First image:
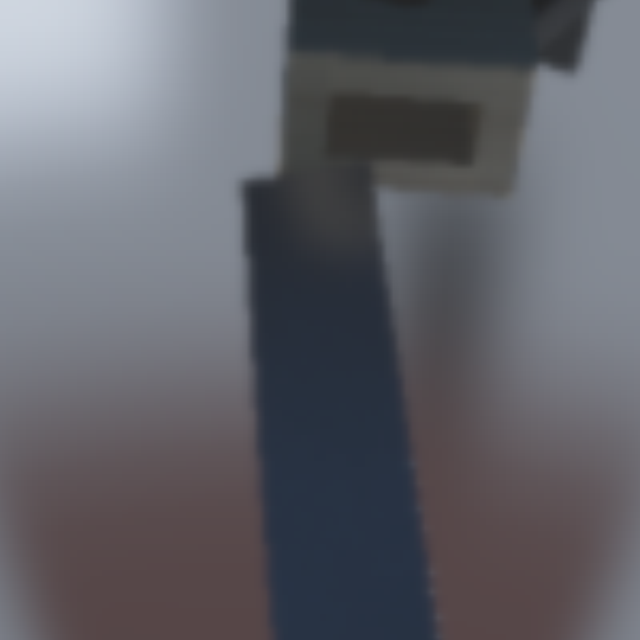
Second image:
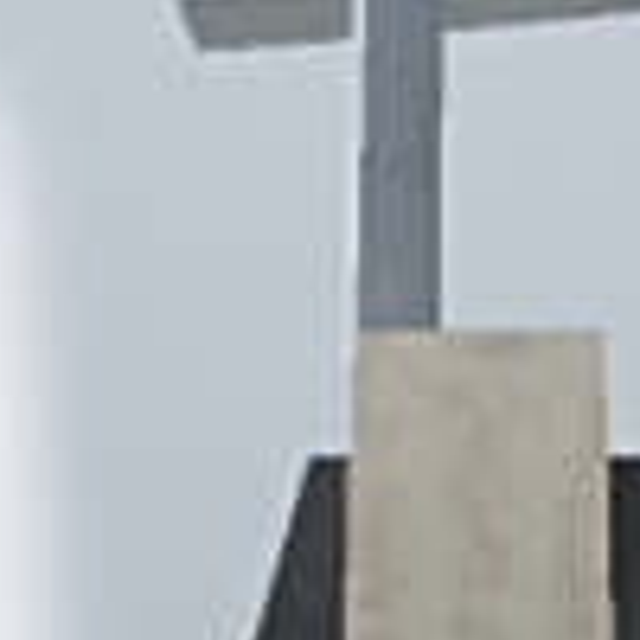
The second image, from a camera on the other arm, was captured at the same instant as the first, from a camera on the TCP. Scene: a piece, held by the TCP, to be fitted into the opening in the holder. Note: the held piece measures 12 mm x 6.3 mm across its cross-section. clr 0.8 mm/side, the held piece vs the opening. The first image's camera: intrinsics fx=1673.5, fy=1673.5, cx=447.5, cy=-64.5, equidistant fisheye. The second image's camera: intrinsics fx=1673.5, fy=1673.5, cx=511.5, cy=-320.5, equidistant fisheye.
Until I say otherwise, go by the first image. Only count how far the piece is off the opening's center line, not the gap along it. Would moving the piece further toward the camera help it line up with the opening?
Yes
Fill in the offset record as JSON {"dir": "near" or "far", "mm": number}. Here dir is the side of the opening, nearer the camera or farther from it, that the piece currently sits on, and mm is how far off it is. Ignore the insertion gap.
{"dir": "far", "mm": 7}
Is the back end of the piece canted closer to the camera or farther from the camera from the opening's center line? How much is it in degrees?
0°
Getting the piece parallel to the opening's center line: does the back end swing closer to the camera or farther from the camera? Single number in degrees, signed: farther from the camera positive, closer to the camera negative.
0
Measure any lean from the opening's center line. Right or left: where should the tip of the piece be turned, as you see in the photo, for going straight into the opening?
right
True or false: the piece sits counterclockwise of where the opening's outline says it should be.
True.
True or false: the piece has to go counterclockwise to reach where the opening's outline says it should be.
False.
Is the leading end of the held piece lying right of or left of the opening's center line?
left
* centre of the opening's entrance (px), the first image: (403, 129)
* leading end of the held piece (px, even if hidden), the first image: (309, 188)
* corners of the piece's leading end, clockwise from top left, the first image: (248, 178), (363, 162), (369, 198), (256, 213)
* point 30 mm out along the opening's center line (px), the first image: (403, 395)
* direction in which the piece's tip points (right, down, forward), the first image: [-0.13, -0.60, 0.79]
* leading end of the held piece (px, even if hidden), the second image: (389, 370)
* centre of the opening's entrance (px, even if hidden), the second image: (485, 360)
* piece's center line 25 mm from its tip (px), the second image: (396, 60)
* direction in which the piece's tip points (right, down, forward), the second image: [0.00, 0.88, -0.47]
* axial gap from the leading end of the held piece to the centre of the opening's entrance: 1 mm
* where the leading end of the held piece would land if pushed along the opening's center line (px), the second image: (389, 379)
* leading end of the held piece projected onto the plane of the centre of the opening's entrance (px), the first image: (309, 182)
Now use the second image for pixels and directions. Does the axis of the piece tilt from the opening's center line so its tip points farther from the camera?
yes
